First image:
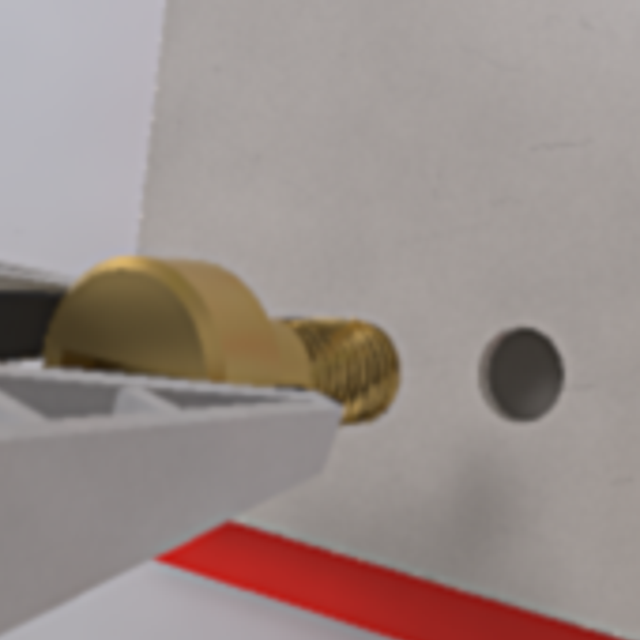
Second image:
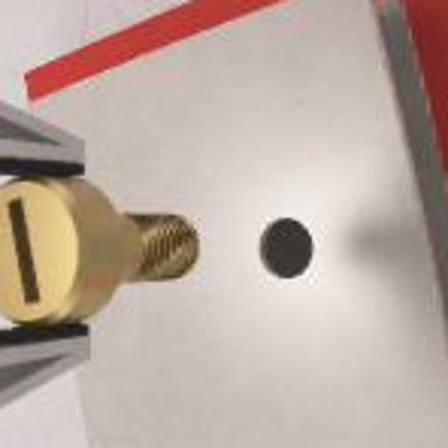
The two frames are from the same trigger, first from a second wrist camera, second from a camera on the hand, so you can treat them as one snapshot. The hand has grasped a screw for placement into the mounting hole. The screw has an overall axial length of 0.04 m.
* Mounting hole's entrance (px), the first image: (520, 374)
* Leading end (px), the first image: (359, 371)
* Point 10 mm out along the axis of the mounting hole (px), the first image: (483, 376)
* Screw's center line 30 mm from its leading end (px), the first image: (188, 377)
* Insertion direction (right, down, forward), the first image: [0.58, -0.08, 0.81]
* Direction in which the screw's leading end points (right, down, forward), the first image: [0.58, -0.08, 0.81]
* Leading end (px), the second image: (173, 246)
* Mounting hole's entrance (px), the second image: (285, 248)
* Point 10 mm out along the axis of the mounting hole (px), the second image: (263, 249)
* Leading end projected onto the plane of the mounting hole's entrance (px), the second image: (279, 244)
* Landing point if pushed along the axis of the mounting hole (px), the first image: (529, 366)
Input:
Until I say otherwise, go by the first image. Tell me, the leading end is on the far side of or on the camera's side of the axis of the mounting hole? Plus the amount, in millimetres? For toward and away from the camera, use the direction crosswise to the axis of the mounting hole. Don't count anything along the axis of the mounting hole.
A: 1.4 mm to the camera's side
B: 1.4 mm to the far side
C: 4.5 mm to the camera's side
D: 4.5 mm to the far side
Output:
A
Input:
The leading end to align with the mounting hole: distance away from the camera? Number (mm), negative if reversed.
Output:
+1.4
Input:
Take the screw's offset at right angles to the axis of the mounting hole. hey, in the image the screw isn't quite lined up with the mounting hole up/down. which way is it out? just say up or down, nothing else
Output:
up
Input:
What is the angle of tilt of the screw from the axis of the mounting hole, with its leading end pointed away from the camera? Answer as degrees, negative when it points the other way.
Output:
0
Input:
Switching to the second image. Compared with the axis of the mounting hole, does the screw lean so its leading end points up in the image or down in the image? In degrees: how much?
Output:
0°
